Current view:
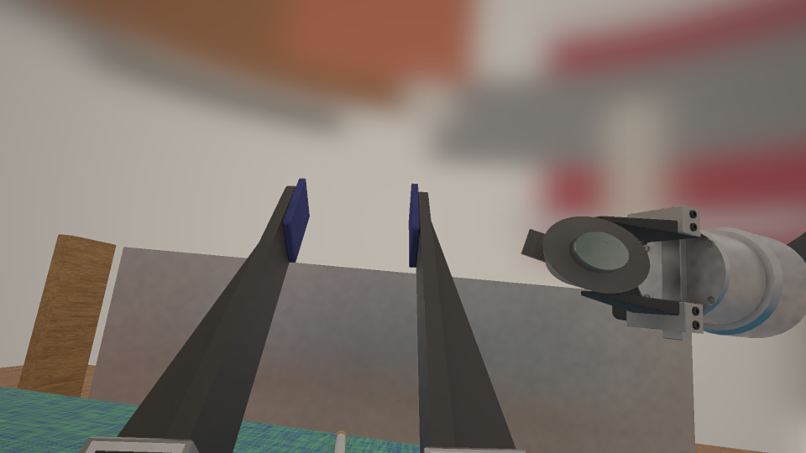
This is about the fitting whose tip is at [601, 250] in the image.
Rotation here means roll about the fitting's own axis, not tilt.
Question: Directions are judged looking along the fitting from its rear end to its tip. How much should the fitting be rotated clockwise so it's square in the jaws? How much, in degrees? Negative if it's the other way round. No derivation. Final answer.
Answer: 15.8
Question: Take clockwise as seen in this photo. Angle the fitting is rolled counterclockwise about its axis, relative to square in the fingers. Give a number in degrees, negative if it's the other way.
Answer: -15.8
